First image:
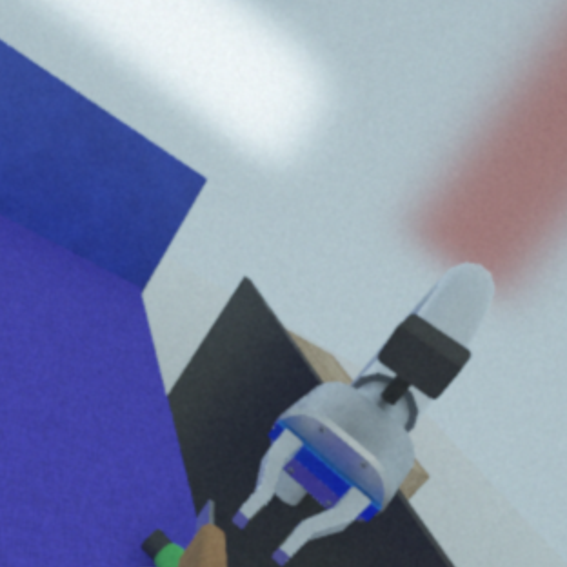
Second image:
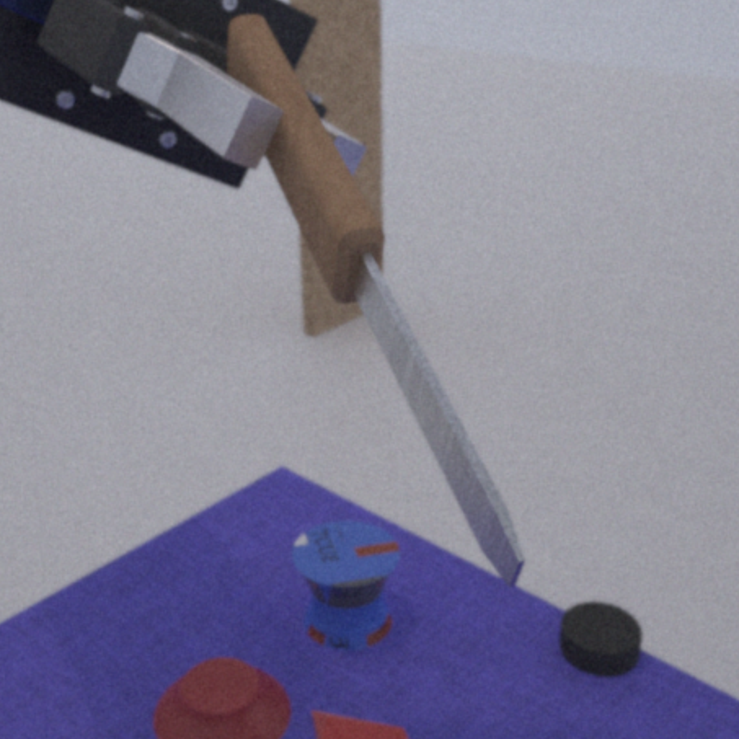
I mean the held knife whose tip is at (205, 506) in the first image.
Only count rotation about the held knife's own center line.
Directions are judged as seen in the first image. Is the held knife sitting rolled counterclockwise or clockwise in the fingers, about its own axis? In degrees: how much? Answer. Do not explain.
Clockwise, 31 deg
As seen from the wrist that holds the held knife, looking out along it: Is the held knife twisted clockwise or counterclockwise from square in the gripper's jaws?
Clockwise
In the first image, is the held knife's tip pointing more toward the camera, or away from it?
Away
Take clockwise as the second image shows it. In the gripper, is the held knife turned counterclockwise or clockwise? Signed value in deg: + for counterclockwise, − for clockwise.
31
